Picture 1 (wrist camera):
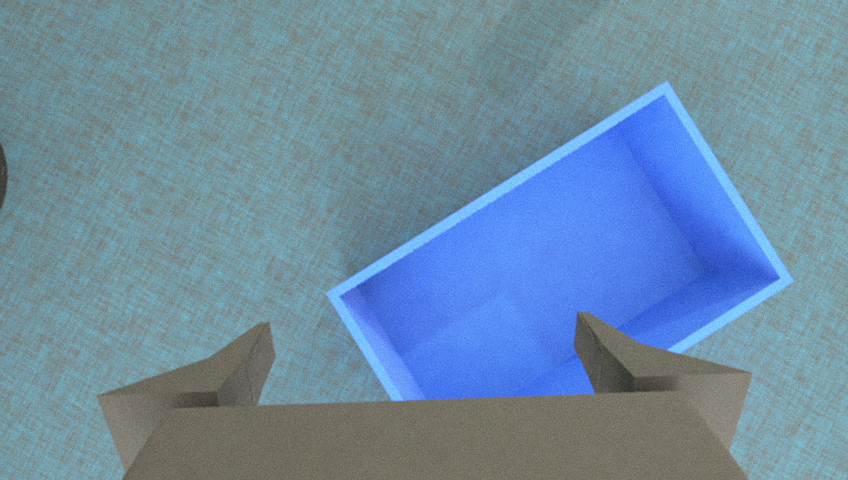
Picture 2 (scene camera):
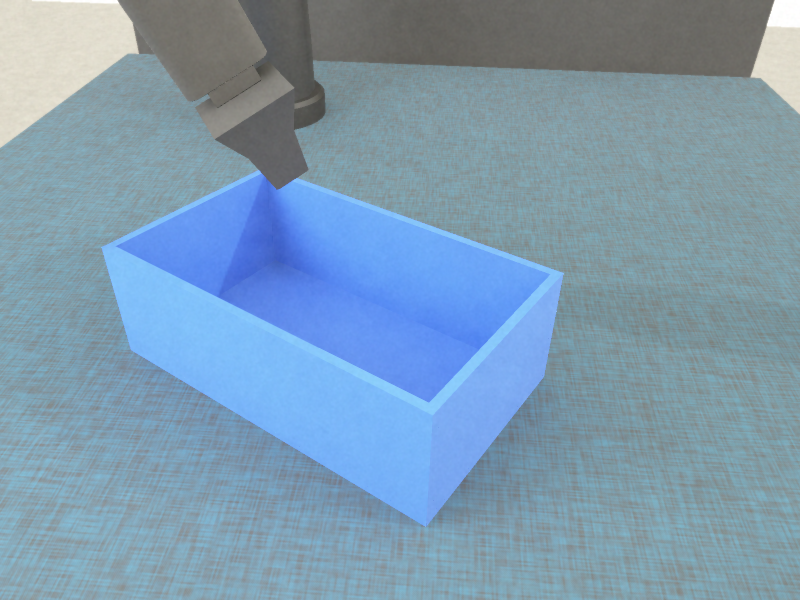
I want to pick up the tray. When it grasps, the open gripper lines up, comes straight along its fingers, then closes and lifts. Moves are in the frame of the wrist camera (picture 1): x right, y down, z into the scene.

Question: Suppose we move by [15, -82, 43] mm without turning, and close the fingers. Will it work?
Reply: No
